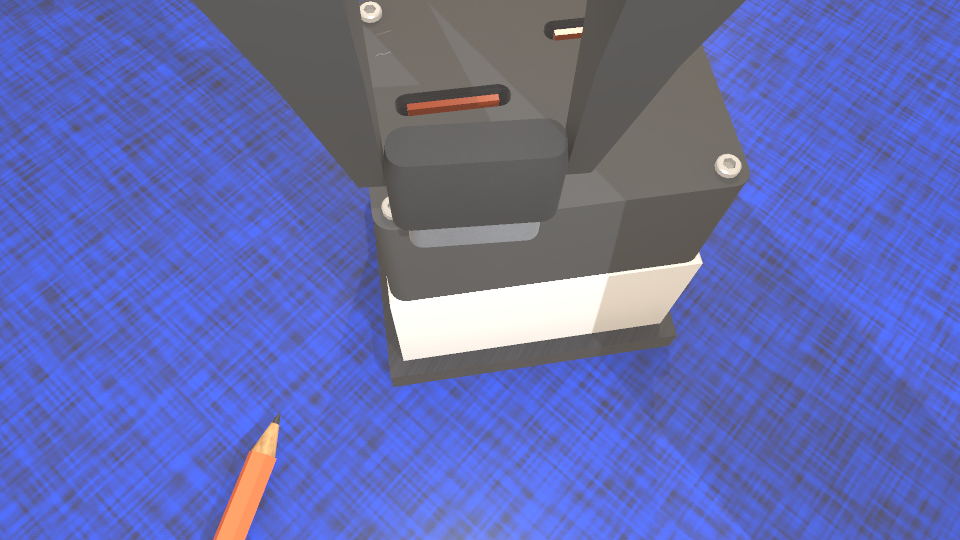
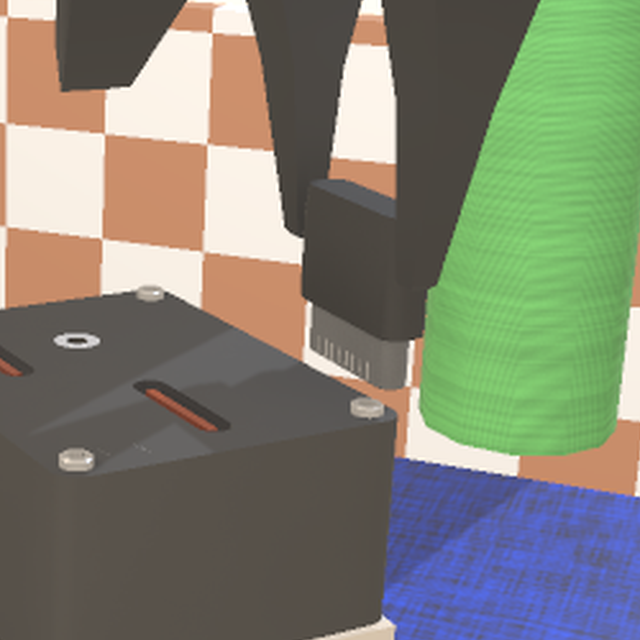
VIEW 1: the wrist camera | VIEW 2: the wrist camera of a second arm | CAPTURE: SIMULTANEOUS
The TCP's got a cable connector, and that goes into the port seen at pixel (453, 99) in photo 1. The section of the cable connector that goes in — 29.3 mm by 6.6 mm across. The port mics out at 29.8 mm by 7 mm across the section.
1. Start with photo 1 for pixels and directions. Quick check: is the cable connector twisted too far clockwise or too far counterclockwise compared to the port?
clockwise
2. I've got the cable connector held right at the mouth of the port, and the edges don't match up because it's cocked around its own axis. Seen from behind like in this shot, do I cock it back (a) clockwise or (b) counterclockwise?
b
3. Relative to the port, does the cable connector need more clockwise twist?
No.
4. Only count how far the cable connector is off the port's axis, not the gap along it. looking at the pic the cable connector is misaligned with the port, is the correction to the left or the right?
to the left
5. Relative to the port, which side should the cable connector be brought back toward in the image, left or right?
Left
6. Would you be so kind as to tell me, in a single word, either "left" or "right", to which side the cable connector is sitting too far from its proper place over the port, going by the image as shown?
right
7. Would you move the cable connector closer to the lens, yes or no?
No
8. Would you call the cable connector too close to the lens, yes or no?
Yes
